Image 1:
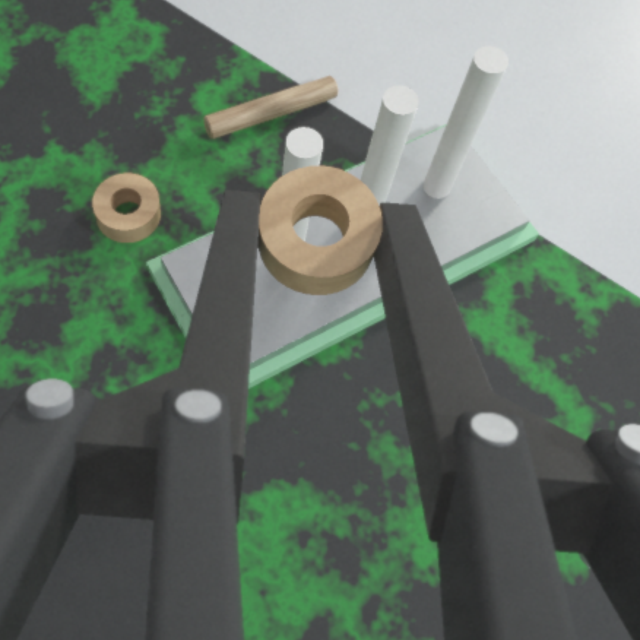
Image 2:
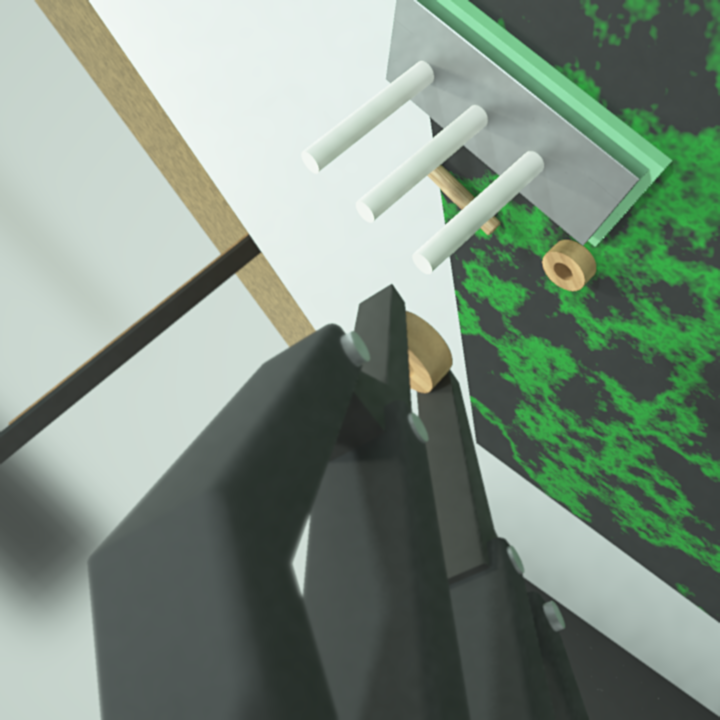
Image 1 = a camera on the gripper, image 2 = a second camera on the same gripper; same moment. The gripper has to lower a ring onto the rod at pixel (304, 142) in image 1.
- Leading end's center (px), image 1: [316, 241]
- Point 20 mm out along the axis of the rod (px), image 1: [313, 87]
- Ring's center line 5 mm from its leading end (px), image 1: [318, 228]
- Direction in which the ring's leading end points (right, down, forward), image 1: [-0.02, 0.40, 0.92]
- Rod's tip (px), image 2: [422, 263]
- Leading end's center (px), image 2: [421, 339]
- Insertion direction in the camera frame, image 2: [0.70, -0.66, 0.27]
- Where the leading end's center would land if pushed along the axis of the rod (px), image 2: [510, 254]
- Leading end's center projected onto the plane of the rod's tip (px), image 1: [299, 319]
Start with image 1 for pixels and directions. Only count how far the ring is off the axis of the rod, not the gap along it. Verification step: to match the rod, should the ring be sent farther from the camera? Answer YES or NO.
YES
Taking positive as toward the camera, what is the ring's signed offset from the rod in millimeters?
+43.8 mm
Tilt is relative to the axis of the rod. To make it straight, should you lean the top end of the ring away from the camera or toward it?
away
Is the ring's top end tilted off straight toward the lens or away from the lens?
Toward the lens, 4 degrees.
